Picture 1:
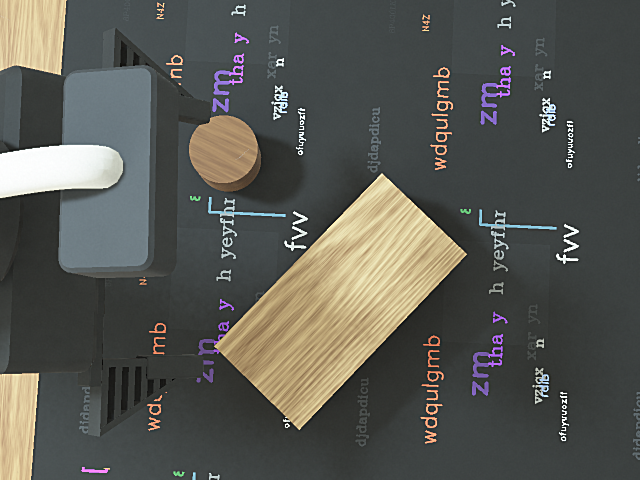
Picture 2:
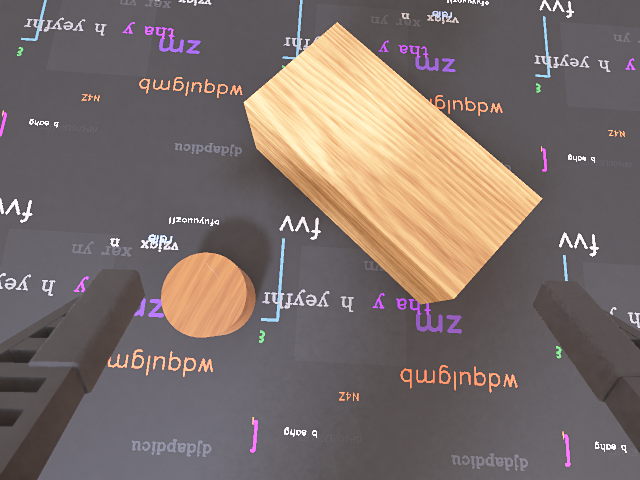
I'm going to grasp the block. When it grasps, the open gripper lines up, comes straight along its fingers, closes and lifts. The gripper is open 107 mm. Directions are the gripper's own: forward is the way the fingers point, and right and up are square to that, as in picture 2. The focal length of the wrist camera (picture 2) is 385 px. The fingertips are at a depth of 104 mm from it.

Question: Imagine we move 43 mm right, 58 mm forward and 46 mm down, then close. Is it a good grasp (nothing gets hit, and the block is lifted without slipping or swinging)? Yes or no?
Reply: No

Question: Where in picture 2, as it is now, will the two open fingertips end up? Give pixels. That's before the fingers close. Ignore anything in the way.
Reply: (304, 283) and (533, 289)

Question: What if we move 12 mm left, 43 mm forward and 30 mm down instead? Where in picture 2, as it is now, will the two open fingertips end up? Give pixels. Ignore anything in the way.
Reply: (167, 273) and (431, 280)

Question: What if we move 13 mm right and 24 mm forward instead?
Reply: (213, 236) and (540, 246)

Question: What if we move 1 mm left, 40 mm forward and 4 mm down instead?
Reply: (183, 222) and (476, 231)

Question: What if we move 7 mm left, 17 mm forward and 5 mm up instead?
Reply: (135, 233) and (491, 244)

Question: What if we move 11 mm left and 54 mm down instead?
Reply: (143, 405) and (453, 410)

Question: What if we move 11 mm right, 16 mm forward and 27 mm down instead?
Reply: (209, 316) and (517, 322)
